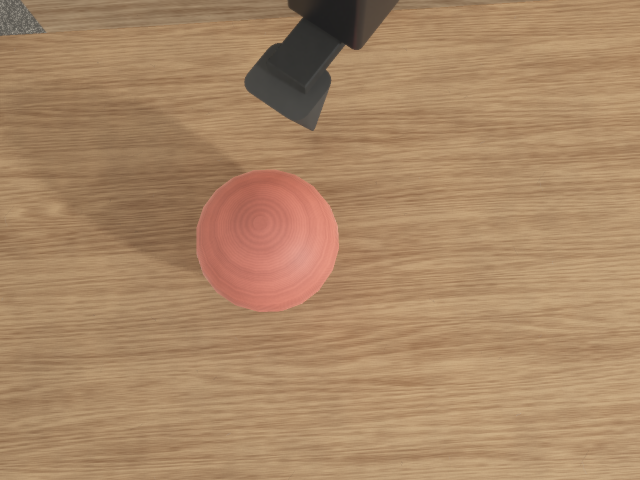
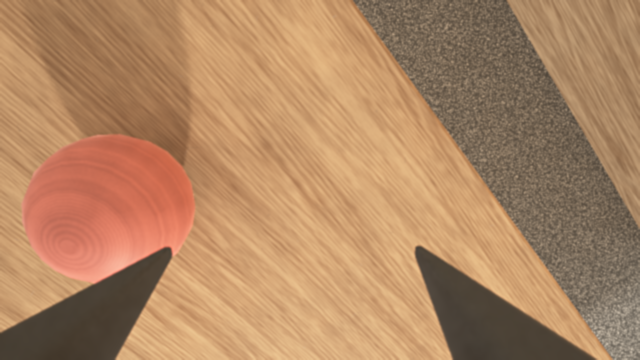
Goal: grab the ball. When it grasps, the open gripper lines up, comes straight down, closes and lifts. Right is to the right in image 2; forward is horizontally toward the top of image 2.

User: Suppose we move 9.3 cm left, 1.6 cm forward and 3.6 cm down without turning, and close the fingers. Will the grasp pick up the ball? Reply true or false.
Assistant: false

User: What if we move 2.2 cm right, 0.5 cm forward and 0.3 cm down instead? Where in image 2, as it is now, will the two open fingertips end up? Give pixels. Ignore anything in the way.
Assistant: (233, 235) and (474, 234)

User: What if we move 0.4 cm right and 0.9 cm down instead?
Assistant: (191, 238) and (419, 237)

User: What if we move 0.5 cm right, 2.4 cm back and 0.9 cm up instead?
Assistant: (187, 319) and (428, 318)

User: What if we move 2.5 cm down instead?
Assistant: (194, 219) and (400, 219)

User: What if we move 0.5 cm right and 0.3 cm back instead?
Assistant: (187, 257) and (428, 257)

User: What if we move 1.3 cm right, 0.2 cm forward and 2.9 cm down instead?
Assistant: (227, 211) and (428, 210)

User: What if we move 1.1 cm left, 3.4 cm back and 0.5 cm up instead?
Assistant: (152, 333) and (381, 332)
